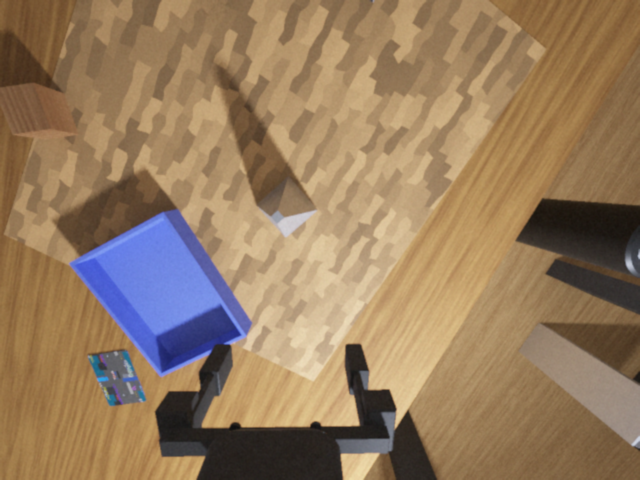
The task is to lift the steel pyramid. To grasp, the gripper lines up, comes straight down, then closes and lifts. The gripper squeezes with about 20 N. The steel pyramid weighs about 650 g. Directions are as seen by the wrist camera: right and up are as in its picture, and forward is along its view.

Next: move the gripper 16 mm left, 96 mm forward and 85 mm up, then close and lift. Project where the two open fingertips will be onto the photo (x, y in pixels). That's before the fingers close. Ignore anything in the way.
[250, 231] and [320, 231]

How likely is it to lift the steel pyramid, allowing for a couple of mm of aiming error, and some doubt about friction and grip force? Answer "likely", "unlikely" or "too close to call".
unlikely

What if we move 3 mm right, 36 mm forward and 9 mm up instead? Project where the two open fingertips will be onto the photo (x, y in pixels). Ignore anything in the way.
[253, 322] and [344, 322]

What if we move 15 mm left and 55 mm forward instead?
[238, 325] and [321, 325]

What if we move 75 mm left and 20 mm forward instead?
[141, 342] and [241, 342]

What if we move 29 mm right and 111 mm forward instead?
[294, 307] and [360, 307]

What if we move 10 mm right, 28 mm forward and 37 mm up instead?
[258, 290] and [353, 290]

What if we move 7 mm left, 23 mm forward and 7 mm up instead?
[233, 331] and [331, 331]

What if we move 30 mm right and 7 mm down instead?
[278, 366] and [390, 365]
